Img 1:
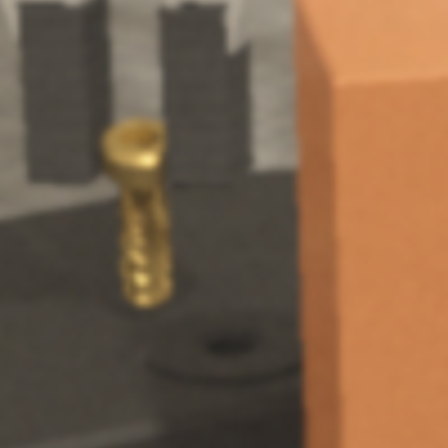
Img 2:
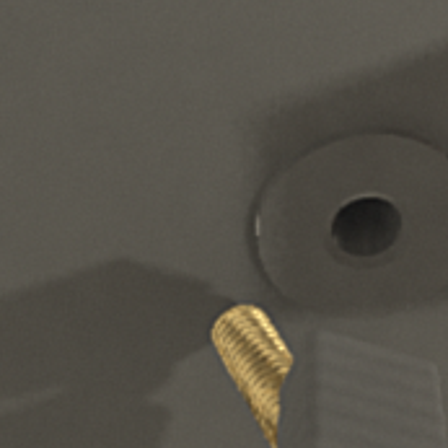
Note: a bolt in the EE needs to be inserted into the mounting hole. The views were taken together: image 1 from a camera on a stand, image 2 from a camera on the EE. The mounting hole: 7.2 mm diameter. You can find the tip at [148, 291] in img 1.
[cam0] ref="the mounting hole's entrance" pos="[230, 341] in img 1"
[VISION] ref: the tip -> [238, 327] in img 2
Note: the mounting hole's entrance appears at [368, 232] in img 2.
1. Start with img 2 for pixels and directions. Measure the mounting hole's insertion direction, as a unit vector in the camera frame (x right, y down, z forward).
[-0.11, -0.59, 0.80]

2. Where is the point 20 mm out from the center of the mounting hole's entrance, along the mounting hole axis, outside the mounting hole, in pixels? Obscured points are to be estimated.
[404, 362]

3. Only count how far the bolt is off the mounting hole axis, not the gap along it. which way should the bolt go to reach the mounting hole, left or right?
right

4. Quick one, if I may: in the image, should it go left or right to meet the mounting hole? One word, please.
right

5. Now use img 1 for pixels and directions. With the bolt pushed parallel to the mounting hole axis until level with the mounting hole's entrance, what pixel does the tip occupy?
[149, 307]

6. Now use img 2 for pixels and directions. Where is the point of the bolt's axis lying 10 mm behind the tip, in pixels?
[275, 389]

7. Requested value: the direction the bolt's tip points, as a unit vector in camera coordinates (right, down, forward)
[-0.39, -0.56, 0.73]

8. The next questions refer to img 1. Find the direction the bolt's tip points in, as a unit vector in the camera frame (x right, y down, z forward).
[0.04, 0.76, 0.65]

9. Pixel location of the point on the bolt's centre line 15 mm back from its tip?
[142, 195]

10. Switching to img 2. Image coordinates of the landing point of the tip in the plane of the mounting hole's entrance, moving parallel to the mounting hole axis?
[237, 314]

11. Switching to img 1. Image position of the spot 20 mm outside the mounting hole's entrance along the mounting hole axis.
[224, 188]

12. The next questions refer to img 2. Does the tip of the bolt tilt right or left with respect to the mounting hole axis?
Left

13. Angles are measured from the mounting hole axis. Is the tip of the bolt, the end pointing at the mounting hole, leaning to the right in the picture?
No

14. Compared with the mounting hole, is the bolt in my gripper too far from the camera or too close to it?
It's too far from the camera.

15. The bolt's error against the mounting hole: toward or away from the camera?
Away

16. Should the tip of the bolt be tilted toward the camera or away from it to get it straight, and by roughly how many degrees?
Away from the camera, 3.6°

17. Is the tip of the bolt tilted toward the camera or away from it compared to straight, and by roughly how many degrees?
Toward the camera, 3.6°
